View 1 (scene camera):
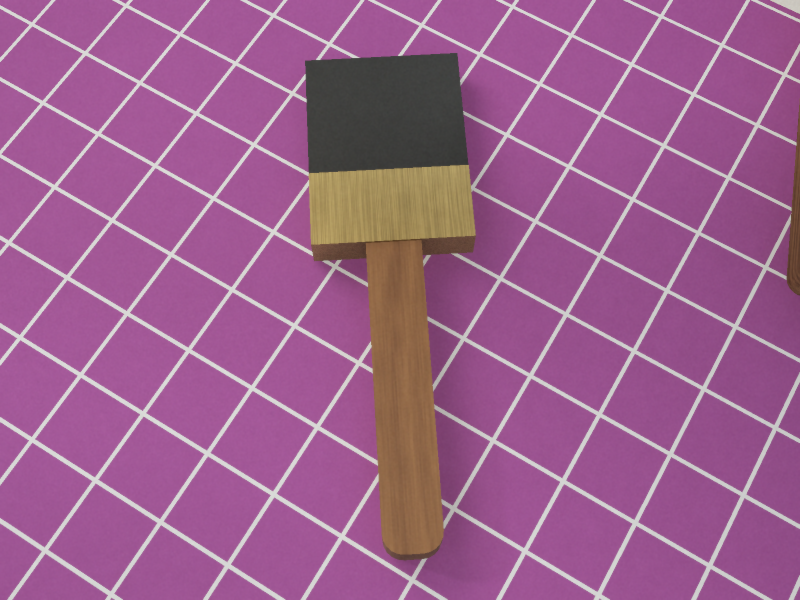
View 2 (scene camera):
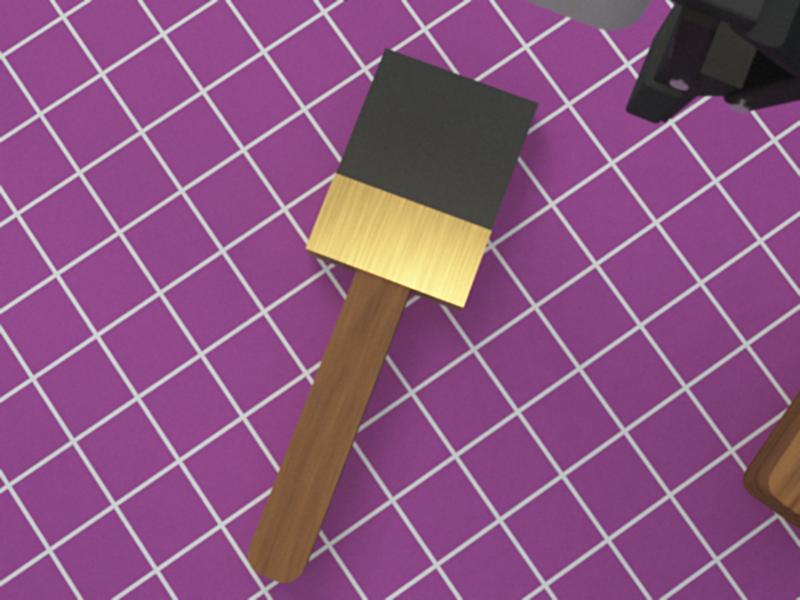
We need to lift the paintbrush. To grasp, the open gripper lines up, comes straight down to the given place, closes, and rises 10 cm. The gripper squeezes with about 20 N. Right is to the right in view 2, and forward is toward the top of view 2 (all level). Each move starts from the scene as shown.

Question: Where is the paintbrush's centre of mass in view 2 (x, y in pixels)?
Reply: [389, 267]

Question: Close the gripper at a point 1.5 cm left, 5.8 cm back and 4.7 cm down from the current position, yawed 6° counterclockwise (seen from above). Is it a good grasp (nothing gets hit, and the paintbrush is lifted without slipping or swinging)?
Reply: No

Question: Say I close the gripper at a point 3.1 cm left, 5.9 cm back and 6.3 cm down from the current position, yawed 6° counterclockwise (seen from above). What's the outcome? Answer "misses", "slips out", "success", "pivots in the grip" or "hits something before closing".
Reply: success

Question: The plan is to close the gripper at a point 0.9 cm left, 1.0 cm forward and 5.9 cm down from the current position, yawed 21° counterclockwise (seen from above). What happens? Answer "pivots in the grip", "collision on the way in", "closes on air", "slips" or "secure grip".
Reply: slips
